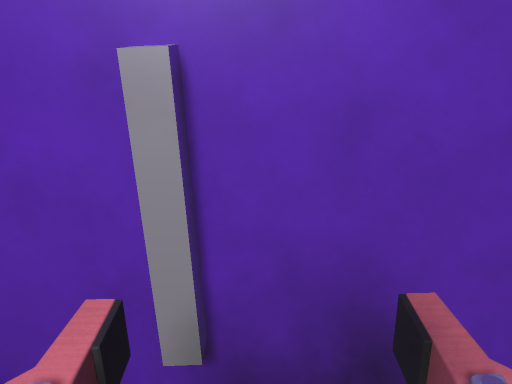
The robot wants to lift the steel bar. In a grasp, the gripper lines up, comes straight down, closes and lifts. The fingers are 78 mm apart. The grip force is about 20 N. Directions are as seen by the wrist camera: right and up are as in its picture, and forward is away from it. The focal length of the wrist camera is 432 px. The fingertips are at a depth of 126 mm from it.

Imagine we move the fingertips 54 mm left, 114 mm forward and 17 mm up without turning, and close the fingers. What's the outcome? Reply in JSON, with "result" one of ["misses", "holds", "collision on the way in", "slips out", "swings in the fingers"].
{"result": "misses"}

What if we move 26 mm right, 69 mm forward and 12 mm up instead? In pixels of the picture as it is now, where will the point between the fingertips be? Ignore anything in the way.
(316, 251)

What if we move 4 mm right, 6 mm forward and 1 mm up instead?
(273, 316)
